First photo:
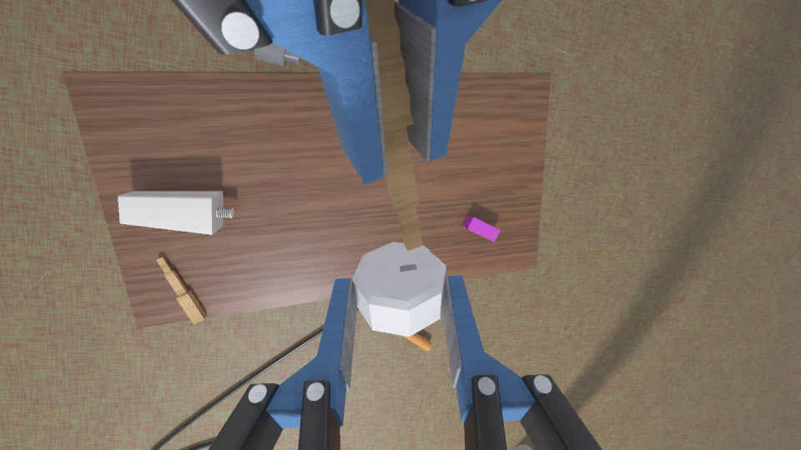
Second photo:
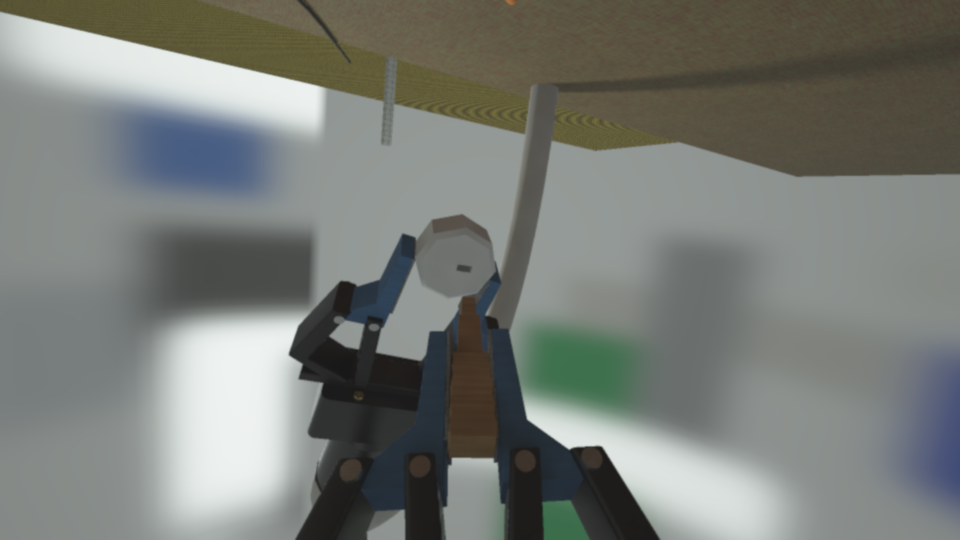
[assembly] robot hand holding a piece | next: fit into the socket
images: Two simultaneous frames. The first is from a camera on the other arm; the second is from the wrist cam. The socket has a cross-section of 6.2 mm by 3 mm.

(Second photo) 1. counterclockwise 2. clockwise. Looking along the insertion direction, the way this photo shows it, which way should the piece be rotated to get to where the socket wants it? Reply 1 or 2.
2

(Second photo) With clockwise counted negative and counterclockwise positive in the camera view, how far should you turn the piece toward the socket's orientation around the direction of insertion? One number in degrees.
-10°

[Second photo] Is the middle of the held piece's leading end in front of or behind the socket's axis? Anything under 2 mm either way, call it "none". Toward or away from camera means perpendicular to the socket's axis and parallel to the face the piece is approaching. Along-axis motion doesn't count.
Behind

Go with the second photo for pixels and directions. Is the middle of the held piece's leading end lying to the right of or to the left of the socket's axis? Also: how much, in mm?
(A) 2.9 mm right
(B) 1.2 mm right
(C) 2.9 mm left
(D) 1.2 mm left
D

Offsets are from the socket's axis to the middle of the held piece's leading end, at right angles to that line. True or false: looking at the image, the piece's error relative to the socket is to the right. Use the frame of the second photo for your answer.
False

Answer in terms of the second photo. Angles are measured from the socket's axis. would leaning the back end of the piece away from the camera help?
yes

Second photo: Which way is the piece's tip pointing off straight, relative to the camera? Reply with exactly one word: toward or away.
away
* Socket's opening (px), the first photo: [408, 267]
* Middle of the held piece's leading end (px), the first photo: [414, 246]
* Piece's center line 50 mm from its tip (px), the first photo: [381, 84]
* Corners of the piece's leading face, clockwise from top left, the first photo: [406, 247], [419, 242], [422, 245], [408, 251]
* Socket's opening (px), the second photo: [464, 268]
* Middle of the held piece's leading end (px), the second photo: [468, 299]
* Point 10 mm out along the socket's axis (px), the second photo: [467, 281]
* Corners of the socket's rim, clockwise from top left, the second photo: [458, 264], [472, 266], [470, 272], [456, 270]
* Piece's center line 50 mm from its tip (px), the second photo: [470, 386]
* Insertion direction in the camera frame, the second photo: [-0.16, -0.50, 0.85]
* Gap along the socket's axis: 14.1 mm
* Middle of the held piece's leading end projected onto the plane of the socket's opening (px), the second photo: [464, 279]
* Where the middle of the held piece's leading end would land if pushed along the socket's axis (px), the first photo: [414, 277]

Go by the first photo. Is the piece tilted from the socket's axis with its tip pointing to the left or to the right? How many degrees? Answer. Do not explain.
Right, 9°

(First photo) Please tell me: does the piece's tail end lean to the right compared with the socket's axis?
No
